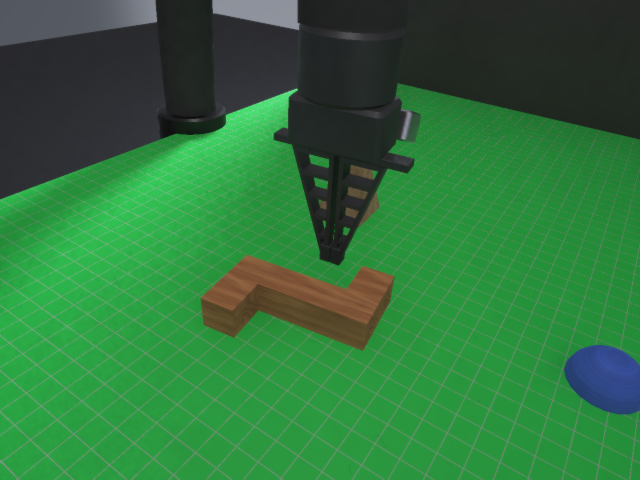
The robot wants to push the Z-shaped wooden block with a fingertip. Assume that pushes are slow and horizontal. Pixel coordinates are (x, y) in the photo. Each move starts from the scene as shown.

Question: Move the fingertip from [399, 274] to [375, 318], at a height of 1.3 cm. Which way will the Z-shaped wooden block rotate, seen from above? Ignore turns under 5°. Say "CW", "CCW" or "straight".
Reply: CW

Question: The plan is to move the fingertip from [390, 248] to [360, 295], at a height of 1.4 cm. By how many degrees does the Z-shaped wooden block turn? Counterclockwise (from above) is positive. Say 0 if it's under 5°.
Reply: -12

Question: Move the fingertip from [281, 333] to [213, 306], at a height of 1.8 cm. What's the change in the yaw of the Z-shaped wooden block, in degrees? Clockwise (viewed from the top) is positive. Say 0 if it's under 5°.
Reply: 15

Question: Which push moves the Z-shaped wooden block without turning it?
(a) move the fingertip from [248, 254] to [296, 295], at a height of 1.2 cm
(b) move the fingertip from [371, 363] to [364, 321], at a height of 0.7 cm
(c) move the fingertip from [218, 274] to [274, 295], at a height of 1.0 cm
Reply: (c)

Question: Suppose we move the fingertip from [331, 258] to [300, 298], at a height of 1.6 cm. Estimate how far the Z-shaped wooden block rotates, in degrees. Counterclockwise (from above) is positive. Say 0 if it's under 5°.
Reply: 0

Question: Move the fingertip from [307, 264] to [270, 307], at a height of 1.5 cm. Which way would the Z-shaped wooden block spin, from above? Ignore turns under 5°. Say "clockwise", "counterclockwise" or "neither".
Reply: counterclockwise

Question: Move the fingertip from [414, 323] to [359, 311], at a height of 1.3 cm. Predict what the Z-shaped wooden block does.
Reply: It slides along with almost no turn.

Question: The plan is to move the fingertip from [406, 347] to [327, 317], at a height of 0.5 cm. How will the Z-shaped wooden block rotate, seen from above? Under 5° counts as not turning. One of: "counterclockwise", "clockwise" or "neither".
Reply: neither

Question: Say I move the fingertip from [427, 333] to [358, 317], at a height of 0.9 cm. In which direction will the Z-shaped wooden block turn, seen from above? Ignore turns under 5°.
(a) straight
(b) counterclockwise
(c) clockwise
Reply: a

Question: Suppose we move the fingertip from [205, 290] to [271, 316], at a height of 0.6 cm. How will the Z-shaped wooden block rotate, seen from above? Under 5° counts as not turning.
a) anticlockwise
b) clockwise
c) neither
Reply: a

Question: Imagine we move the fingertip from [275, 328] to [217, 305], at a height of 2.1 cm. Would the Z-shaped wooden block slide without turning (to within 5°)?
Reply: No.

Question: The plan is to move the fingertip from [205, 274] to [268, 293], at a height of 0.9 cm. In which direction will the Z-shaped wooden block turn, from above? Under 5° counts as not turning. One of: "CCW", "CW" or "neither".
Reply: neither
